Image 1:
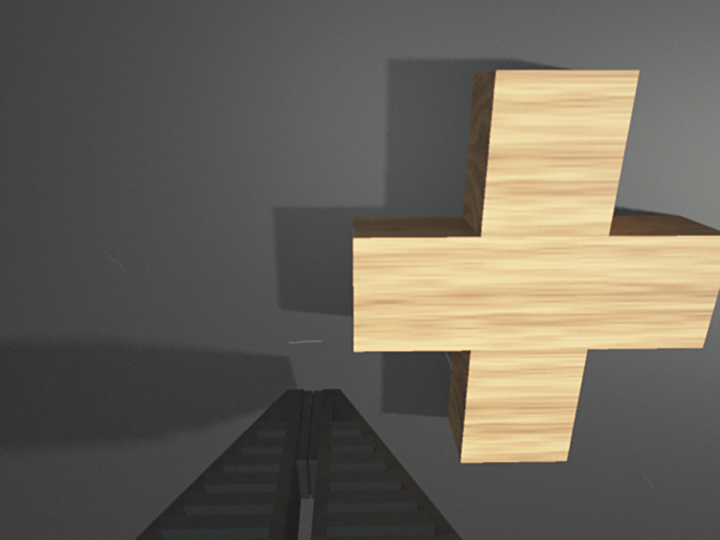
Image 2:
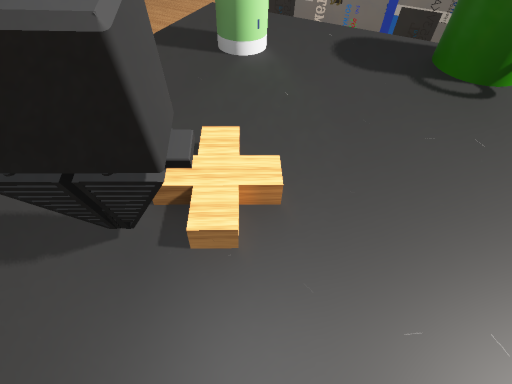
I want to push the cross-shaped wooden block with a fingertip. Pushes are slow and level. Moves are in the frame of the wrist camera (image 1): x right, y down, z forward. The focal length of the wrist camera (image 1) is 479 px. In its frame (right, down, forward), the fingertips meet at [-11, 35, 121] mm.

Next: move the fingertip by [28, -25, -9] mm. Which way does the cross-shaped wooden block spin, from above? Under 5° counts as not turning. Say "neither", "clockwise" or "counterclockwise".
clockwise
